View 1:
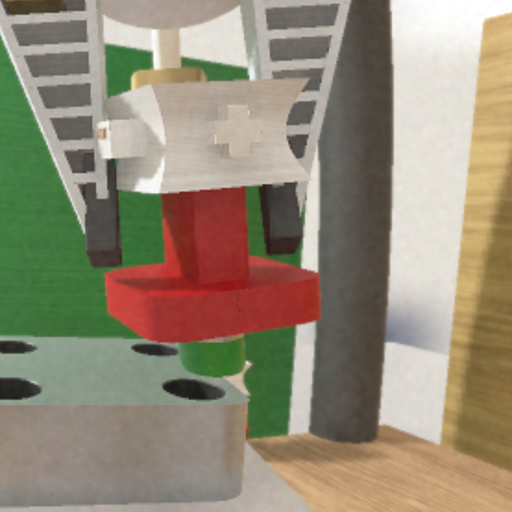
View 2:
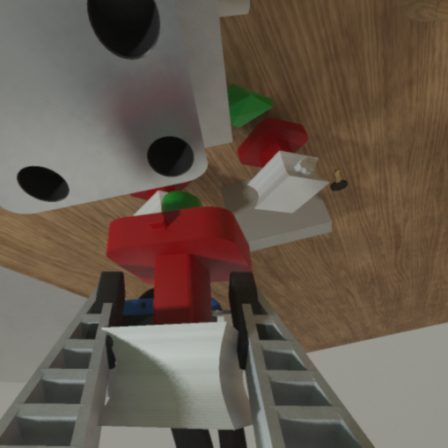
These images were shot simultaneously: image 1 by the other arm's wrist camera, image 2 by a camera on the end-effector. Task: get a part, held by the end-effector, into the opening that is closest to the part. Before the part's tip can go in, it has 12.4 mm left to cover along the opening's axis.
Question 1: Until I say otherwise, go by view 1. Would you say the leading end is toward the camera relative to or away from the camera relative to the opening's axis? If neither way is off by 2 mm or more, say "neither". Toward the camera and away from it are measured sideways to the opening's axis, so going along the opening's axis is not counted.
toward
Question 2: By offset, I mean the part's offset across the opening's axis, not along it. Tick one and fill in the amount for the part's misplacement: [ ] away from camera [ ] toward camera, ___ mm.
Toward camera, 19.5 mm
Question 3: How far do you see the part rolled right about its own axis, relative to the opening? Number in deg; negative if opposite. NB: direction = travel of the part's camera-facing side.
8
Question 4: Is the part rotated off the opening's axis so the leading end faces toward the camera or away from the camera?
away
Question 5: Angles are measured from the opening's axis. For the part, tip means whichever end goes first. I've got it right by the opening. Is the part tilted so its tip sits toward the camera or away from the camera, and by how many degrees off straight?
Tip away from the camera, 6°
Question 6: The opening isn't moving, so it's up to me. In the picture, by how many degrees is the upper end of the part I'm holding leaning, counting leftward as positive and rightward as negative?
7°
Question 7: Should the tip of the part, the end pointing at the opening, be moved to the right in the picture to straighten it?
No
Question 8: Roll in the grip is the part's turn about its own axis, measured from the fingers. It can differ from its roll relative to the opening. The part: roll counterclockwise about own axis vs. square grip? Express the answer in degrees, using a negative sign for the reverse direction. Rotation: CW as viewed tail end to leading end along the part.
18
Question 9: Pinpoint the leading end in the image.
[211, 364]
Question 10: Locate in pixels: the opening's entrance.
[193, 388]
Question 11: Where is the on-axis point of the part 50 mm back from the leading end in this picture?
[201, 198]
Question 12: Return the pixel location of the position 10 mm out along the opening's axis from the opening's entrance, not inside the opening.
[195, 359]
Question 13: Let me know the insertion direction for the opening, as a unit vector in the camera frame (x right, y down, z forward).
[-0.06, 0.99, 0.12]
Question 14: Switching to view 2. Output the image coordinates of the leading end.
[183, 204]
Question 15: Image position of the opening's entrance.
[170, 157]
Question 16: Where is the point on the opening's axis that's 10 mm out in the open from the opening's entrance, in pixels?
[173, 176]
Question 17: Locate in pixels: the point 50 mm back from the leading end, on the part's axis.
[184, 324]
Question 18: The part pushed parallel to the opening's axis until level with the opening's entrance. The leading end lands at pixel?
[179, 181]
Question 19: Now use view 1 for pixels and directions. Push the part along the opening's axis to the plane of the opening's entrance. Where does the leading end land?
[209, 404]
